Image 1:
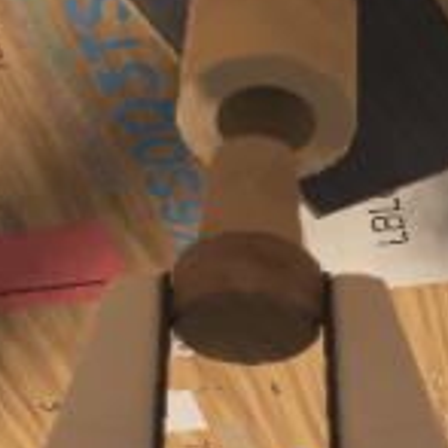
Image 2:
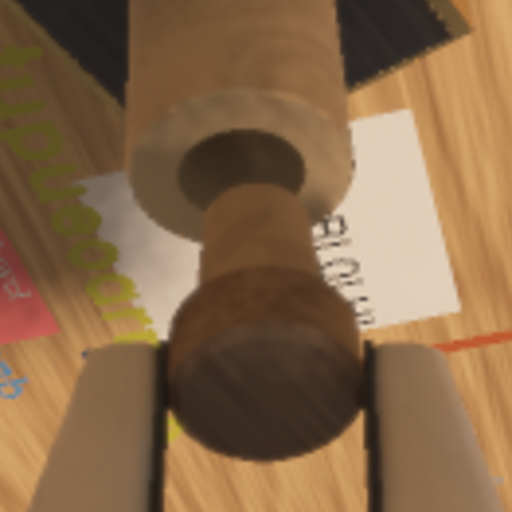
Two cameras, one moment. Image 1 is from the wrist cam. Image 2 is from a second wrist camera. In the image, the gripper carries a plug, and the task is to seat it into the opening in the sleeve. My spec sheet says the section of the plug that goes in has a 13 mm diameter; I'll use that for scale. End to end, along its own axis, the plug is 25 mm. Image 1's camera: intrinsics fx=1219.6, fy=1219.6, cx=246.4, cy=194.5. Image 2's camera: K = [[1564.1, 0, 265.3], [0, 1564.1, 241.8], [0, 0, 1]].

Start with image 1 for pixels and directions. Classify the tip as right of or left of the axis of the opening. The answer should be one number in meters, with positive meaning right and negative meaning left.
-0.001
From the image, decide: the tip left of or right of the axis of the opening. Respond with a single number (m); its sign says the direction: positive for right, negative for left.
-0.001
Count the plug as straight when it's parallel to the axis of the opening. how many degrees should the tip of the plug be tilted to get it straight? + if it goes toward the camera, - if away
-8°
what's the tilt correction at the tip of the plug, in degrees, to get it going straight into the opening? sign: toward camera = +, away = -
-8°
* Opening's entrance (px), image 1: (265, 122)
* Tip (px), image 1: (254, 160)
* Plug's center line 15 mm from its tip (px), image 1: (249, 259)
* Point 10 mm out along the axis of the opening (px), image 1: (262, 177)
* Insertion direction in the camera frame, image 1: [0.05, -0.75, 0.66]
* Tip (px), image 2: (256, 224)
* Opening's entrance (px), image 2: (241, 175)
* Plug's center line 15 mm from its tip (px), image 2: (262, 324)
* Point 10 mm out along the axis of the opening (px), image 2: (246, 244)
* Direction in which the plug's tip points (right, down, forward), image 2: [-0.05, -0.65, 0.76]
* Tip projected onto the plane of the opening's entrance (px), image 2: (252, 175)
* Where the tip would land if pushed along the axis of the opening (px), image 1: (257, 121)
